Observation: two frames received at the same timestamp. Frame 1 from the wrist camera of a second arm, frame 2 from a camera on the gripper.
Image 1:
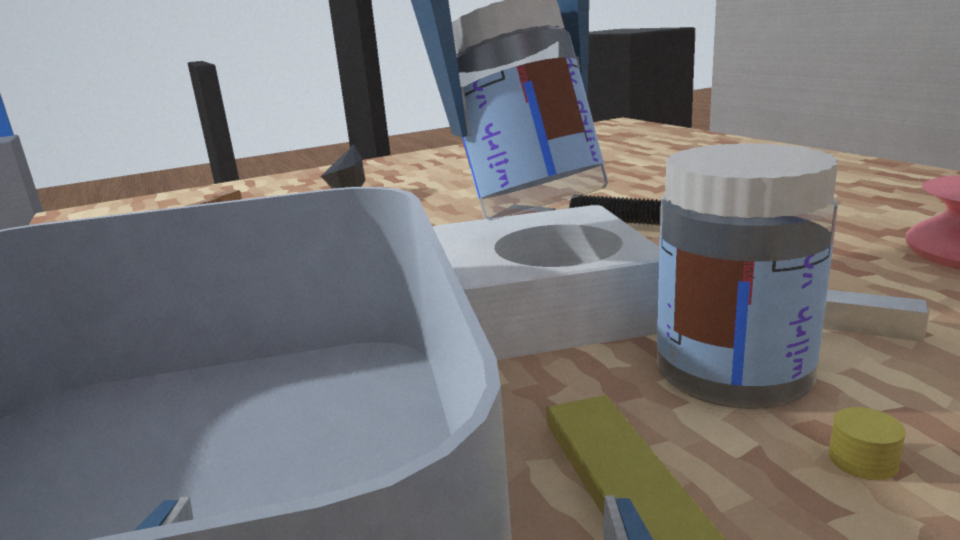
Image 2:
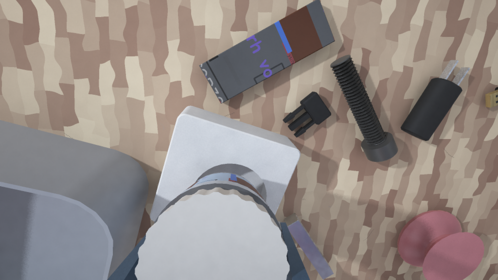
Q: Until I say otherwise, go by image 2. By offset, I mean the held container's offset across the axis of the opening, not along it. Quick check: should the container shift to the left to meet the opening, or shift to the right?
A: It should shift to the right.
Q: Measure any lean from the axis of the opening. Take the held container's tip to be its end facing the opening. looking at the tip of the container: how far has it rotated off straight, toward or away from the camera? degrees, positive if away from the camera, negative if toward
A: +21°
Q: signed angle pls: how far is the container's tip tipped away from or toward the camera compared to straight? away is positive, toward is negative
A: +21°
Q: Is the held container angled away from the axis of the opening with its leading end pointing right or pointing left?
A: right
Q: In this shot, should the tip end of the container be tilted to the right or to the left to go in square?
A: It should be tilted to the left.
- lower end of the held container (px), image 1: (546, 204)
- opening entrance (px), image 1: (557, 243)
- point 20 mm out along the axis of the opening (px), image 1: (556, 199)
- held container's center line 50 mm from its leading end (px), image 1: (515, 89)
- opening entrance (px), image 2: (229, 198)
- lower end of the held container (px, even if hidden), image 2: (222, 213)
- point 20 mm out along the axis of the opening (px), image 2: (230, 214)
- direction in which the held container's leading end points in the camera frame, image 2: [-0.08, 0.06, 0.99]
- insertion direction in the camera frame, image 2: [-0.11, -0.29, 0.95]
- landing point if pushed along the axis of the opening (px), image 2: (222, 198)
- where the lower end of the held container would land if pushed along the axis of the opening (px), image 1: (548, 246)
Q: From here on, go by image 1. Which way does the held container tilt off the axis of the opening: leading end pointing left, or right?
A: right
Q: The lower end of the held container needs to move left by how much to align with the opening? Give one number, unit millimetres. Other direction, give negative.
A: -4.0
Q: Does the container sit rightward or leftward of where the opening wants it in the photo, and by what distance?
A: Leftward, 4.0 mm
